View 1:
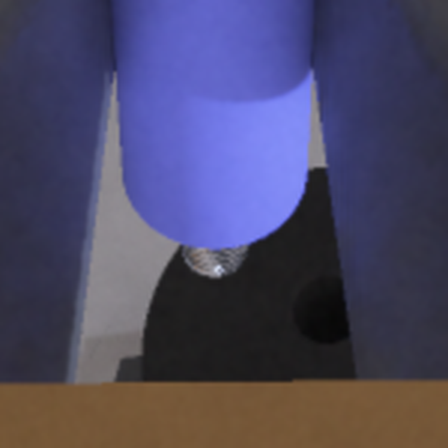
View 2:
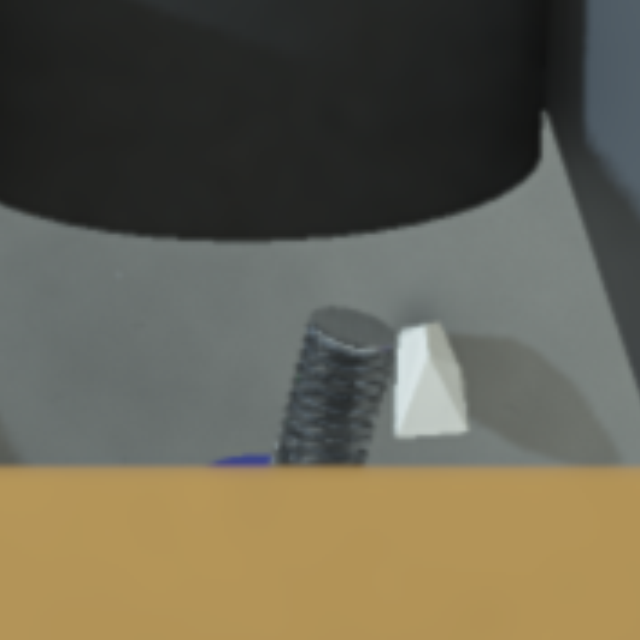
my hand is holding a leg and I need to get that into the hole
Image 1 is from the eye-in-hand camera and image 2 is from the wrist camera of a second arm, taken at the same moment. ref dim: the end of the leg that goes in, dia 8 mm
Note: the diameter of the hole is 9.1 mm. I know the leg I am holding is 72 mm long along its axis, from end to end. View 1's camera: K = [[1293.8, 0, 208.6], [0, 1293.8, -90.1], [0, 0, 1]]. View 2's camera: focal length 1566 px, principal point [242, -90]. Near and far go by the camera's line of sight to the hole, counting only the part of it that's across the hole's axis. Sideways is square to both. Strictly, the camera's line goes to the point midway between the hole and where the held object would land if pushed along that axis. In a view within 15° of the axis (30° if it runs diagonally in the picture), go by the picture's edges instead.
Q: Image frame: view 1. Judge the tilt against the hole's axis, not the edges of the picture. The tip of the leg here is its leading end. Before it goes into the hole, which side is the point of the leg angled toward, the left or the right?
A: It's angled toward the left.
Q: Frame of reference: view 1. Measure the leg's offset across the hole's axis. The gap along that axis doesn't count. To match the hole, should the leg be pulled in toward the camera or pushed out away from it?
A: Pulled in
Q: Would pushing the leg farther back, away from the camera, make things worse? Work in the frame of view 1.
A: Yes
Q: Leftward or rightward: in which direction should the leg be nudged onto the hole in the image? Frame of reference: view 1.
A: Rightward
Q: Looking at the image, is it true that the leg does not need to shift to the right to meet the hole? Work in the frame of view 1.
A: No
